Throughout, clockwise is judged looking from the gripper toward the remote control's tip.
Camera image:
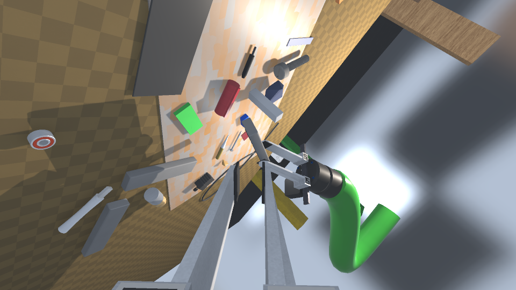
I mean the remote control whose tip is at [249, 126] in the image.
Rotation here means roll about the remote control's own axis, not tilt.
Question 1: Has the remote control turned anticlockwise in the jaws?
no
